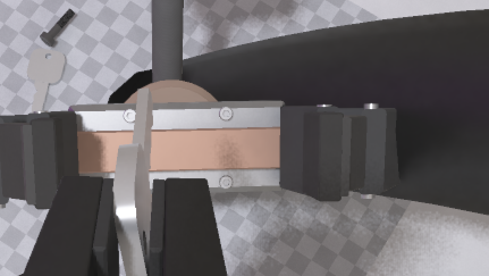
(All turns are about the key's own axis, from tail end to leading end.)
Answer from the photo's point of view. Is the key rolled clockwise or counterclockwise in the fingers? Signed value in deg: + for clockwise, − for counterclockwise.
-8.3
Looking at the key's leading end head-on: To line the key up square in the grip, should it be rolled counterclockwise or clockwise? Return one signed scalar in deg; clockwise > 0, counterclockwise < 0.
-8.3
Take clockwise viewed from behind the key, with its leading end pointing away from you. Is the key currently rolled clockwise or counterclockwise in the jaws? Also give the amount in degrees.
8.3 degrees counterclockwise
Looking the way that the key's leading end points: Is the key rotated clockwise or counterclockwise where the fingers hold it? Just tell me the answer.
Counterclockwise
